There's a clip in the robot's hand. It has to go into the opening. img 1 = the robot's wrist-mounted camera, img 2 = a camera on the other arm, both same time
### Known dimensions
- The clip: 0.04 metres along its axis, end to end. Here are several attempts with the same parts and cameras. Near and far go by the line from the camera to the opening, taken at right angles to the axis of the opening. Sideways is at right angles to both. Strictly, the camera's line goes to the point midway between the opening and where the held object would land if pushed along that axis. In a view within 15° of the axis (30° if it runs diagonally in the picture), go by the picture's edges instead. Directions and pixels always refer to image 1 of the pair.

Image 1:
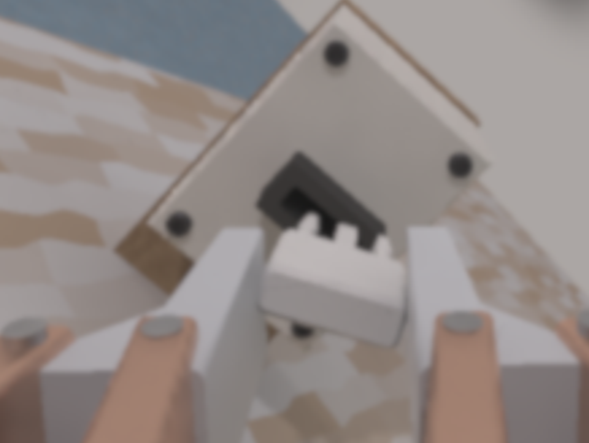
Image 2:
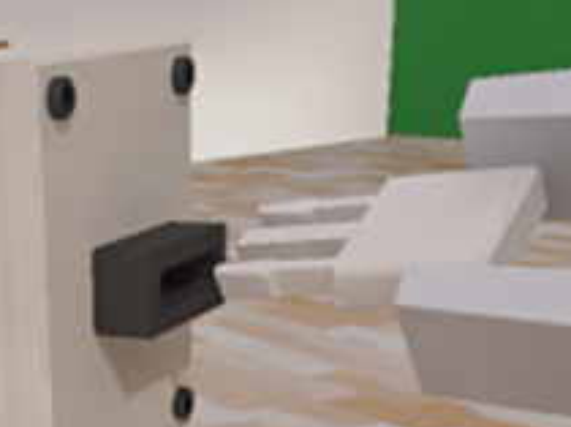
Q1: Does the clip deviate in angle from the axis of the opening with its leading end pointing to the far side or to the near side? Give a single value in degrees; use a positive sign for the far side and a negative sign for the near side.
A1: 7

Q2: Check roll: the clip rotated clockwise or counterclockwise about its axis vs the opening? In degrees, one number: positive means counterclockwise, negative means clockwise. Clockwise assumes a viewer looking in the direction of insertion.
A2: 25

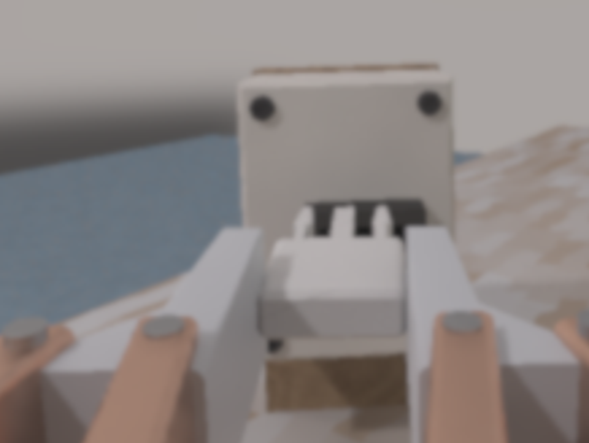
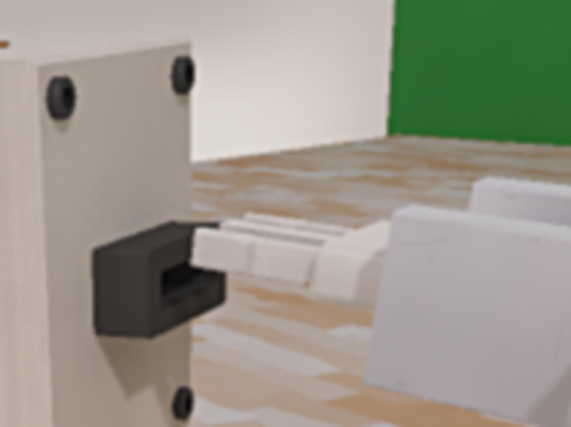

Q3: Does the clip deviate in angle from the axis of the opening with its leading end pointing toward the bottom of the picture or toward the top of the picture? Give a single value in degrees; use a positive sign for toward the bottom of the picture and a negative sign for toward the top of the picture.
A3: -7

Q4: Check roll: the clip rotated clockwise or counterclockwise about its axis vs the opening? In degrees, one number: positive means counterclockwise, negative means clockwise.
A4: -1

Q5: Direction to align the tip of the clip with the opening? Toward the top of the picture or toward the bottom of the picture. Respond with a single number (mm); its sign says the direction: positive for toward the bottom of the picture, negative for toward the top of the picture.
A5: 6.7

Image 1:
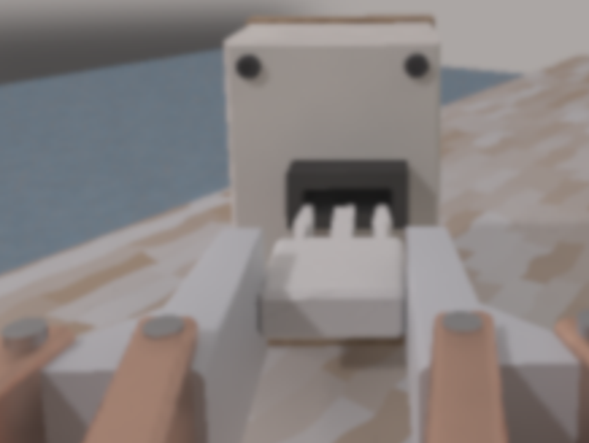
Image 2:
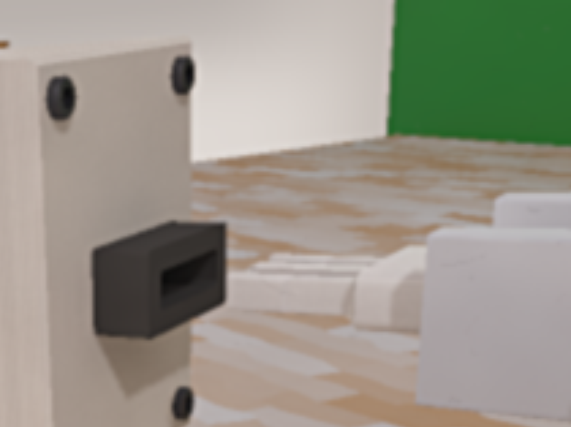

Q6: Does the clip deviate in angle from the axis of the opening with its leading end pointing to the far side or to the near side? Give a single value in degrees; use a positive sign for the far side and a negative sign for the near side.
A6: 0

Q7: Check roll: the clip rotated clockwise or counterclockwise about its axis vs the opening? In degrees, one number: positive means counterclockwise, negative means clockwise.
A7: 0

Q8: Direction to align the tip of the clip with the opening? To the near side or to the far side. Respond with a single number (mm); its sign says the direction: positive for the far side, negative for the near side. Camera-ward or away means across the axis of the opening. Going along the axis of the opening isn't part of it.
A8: 0.0

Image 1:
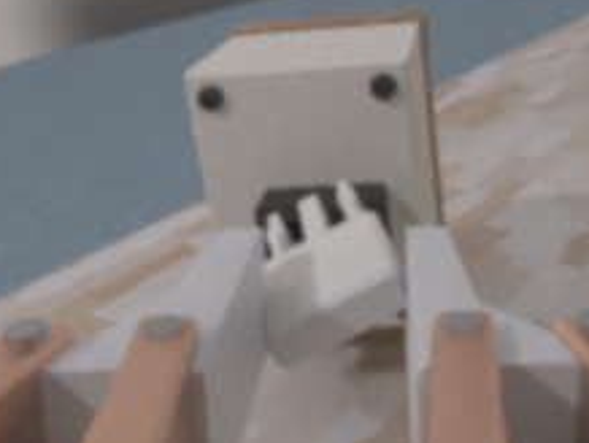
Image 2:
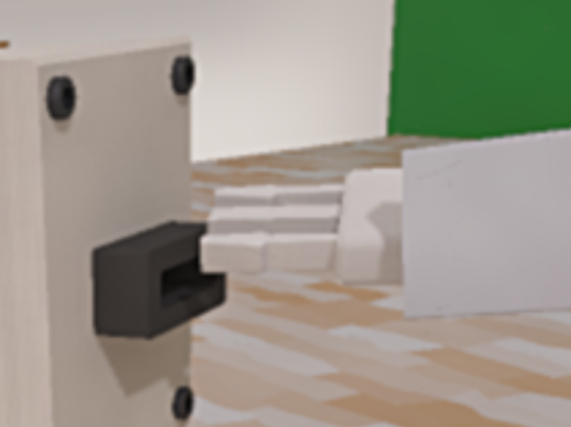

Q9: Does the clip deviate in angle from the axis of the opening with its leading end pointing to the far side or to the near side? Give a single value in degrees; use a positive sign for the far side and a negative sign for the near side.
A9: 8

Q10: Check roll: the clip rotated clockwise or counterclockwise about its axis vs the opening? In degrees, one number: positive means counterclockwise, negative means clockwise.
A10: 18

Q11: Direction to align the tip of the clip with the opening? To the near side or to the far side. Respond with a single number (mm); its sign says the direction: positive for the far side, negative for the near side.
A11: 6.5

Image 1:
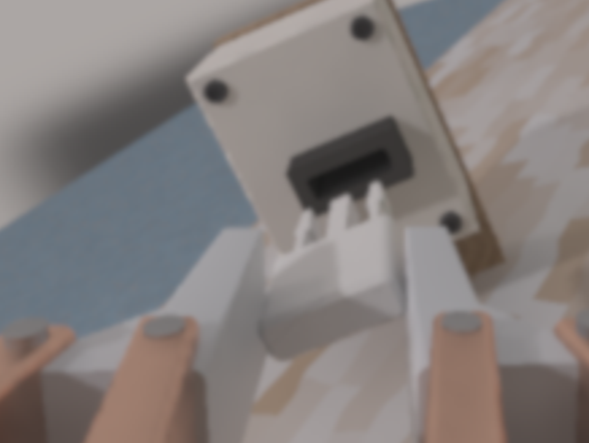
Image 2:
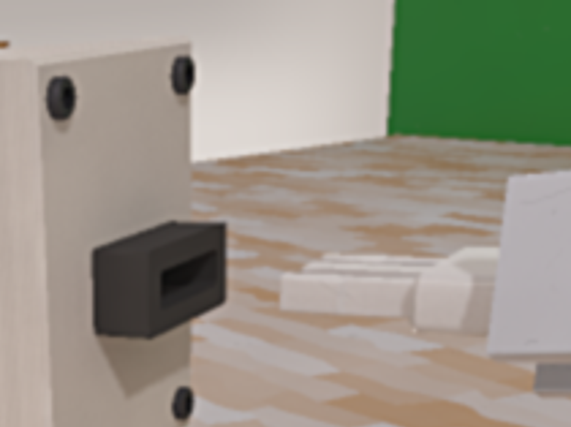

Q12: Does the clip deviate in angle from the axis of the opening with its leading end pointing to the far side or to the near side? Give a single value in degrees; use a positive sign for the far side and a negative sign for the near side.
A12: 0

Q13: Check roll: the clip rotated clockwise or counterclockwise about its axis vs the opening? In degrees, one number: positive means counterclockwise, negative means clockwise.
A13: 0

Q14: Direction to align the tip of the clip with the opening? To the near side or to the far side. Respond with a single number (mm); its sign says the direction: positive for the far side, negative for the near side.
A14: 0.2

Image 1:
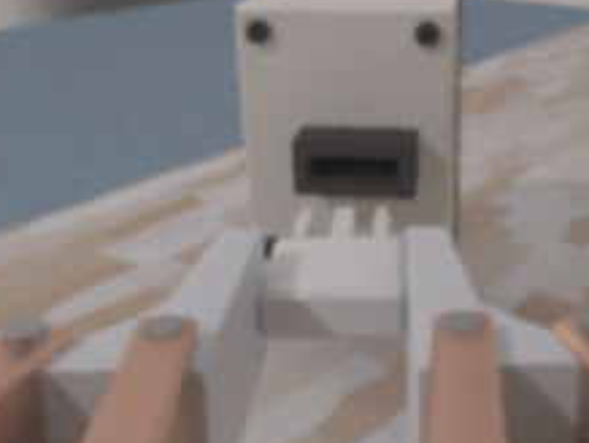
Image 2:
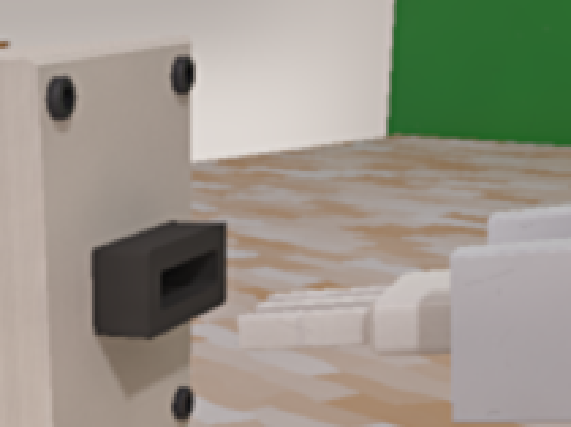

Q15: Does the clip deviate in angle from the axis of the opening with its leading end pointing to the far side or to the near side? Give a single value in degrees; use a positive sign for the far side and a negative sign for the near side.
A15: 7

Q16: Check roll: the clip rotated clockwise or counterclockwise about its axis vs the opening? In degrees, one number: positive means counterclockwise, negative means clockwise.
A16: 0

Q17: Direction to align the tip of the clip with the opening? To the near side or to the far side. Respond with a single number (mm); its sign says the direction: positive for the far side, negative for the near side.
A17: -5.6
